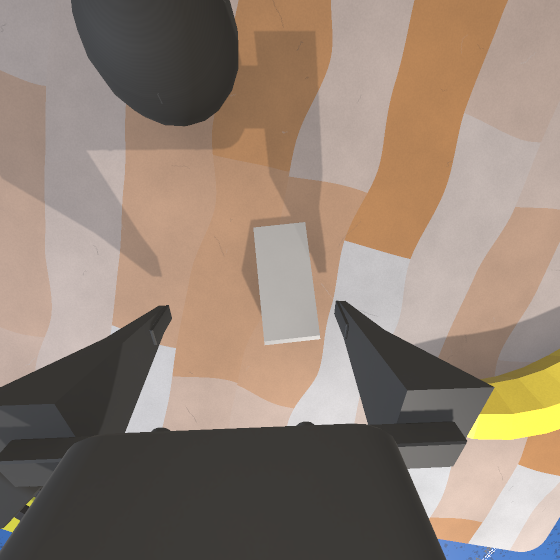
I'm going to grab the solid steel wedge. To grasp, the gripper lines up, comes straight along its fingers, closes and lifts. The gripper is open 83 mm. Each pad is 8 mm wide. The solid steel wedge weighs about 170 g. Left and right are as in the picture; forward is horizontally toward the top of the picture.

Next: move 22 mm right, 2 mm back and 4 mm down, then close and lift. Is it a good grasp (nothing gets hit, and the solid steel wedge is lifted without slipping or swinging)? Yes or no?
Yes
